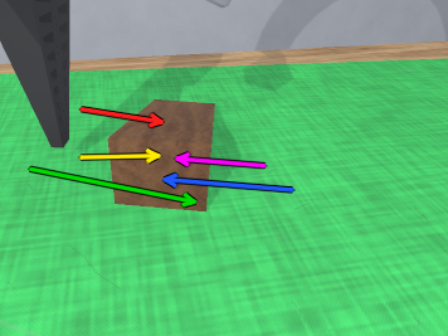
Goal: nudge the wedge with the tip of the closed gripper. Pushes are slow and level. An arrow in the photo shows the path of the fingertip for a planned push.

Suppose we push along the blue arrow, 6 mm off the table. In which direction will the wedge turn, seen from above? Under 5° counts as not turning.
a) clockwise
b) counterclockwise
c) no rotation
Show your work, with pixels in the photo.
The push goes from [291, 189] to [165, 179].
In the photo, it goes mostly left.
The center of mass is at [171, 141]. Projected to the push's height, it's at [171, 151].
The push's line passes below the center of mass.
Pushing left, below the center of mass, turns it clockwise.
Answer: a
